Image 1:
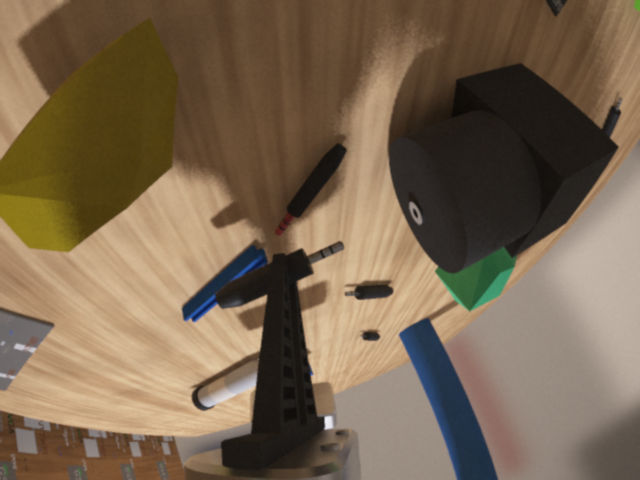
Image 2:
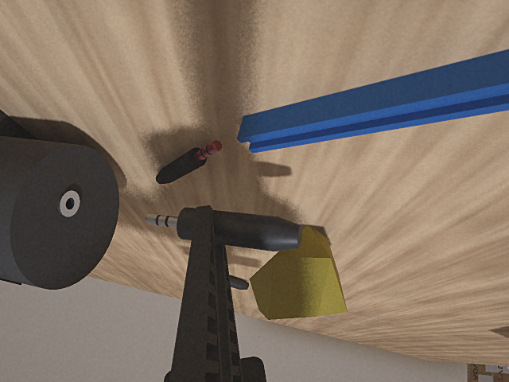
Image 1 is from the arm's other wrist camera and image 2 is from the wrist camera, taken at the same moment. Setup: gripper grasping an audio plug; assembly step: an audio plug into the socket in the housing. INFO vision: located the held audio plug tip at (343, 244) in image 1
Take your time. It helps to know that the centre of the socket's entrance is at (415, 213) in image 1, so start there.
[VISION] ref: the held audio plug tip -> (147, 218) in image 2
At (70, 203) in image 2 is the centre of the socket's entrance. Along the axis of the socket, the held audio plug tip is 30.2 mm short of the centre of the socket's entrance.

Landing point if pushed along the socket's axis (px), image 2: (72, 206)
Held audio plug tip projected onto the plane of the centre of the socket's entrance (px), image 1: (416, 211)
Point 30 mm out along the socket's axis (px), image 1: (343, 245)
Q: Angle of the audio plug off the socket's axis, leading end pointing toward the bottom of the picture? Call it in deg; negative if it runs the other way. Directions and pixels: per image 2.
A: 2
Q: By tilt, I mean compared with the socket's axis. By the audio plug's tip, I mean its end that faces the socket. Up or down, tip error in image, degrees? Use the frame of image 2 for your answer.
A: Down 2°
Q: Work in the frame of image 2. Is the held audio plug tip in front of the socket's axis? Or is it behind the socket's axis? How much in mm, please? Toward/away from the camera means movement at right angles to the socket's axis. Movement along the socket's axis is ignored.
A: 1.4 mm behind
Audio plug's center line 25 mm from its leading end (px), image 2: (216, 226)
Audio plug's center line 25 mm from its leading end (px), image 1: (280, 273)
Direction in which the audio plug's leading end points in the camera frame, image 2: [-0.95, -0.08, 0.31]
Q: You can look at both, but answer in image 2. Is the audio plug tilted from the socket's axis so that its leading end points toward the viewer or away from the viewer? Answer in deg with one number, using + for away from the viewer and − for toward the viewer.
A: 4
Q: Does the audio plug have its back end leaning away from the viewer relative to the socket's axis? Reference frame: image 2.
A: No
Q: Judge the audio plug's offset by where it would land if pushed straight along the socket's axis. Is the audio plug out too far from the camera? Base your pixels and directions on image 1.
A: No
